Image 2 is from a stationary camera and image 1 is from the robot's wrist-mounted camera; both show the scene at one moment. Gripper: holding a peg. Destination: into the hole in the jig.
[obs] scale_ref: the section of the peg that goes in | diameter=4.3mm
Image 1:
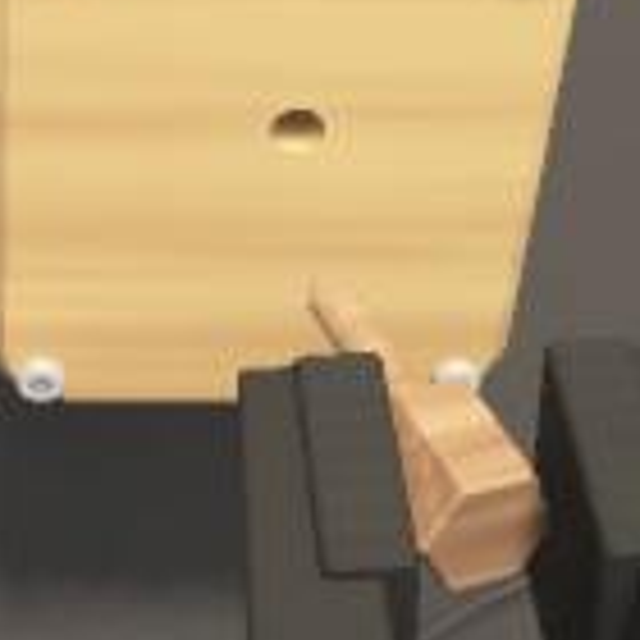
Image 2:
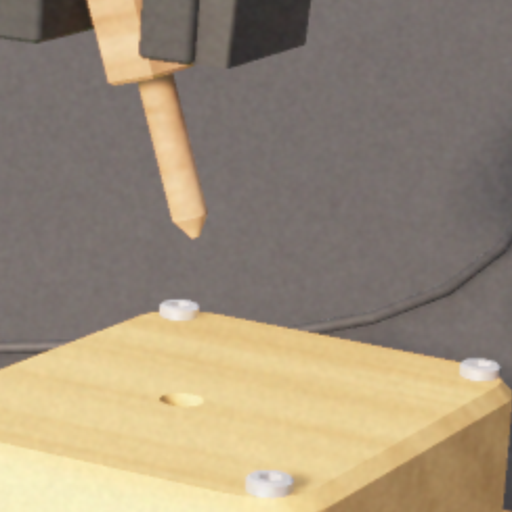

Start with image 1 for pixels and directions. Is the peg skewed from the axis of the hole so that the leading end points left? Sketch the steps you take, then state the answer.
Leading end at (318, 278)
30 mm back along its center line: (480, 519)
If it were straight, that would be at (362, 562)
The difference has a component of 123.0 px right
At about 13.39 px/mm, that's 123.0 / 13.39 = 9.2 mm
Its tail end leans asin(9.2 / 30) = 18° that way, so its leading end points left
=> yes

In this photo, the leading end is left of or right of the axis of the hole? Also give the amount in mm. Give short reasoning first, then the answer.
Leading end at (318, 278), hole at (297, 130)
Gap along the axis ≈ 20.2 mm
Pushed straight in, it lands at (294, 129)
Its miss has a component of 3.0 px left
Scale that way ≈ 10.38 px/mm
Offset = 3.0 / 10.38 = 0.3 mm
=> left, 0.3 mm

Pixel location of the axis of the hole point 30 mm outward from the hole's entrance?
(334, 362)

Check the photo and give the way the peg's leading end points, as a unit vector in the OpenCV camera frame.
[-0.33, -0.43, 0.84]

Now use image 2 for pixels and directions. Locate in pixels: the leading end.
(195, 236)

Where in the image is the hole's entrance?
(181, 399)

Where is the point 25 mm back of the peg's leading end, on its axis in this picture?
(144, 33)

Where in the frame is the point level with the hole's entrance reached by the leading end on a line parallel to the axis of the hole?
(183, 400)

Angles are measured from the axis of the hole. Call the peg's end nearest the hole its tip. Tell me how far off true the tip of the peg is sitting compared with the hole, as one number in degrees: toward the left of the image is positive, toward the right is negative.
-18°

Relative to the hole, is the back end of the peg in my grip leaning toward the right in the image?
No
